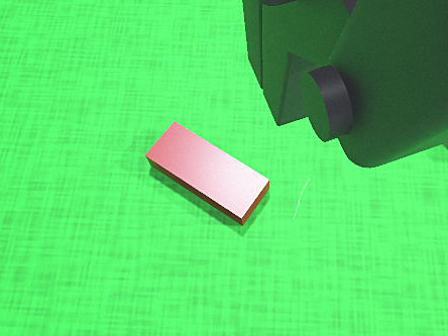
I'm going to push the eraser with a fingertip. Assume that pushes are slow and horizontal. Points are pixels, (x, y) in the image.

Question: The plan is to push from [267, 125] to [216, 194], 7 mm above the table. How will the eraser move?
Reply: It slides, and turns clockwise by about 40° (seen from above).
